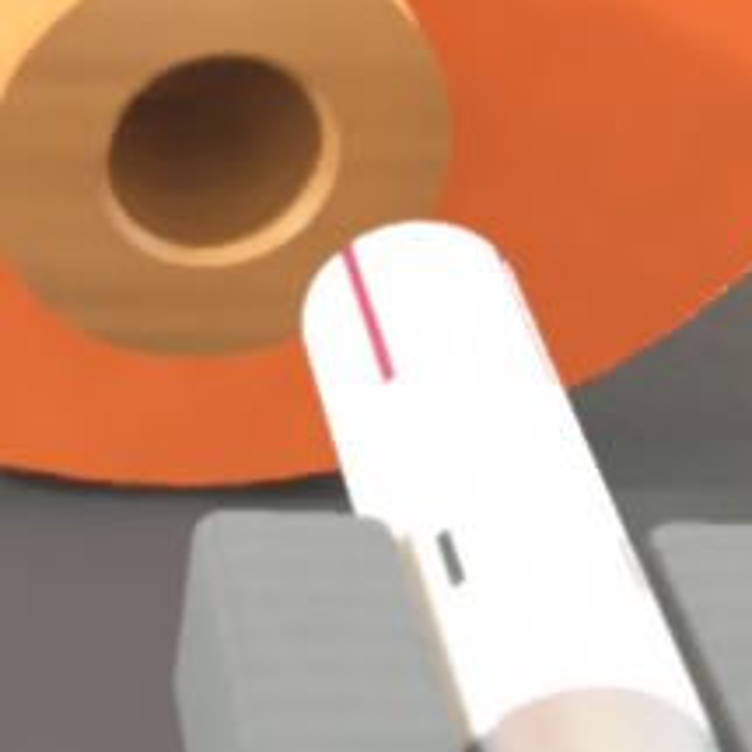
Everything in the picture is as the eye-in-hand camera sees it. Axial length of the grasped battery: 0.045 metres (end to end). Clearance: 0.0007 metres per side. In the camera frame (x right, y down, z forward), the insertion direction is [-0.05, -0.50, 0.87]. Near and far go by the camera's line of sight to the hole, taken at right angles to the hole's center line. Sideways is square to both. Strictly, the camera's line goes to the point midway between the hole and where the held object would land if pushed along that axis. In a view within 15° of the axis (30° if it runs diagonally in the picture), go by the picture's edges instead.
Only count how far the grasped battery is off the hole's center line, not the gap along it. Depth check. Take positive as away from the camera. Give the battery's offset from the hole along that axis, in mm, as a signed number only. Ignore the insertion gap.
+3.6
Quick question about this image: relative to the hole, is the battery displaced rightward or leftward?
It's displaced rightward.
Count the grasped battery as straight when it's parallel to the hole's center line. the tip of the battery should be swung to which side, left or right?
left
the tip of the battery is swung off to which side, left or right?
right
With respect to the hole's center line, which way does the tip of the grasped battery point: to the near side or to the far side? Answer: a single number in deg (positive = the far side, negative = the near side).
1.5
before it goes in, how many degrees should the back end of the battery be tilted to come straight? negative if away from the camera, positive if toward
-1.5°
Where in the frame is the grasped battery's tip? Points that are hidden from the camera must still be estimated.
x=408, y=311
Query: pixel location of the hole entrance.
x=218, y=161
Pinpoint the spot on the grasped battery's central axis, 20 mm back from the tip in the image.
x=497, y=555
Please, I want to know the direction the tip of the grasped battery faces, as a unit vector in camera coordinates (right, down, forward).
[0.01, -0.50, 0.87]
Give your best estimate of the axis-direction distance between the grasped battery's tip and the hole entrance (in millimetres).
14.6
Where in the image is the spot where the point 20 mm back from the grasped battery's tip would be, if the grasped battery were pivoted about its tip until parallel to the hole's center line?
x=525, y=555
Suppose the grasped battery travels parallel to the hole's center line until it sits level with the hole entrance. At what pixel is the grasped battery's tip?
x=341, y=169
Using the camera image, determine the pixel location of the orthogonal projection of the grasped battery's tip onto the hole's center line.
x=274, y=302
